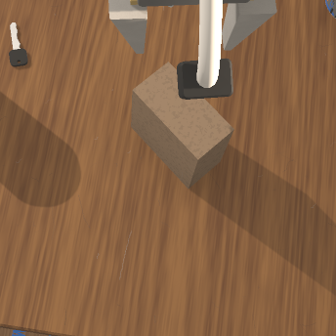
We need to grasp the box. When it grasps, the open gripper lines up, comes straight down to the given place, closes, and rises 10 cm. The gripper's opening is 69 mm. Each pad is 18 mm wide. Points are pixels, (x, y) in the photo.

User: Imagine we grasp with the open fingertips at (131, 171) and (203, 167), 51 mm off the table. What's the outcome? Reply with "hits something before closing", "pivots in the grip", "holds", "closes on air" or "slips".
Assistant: hits something before closing
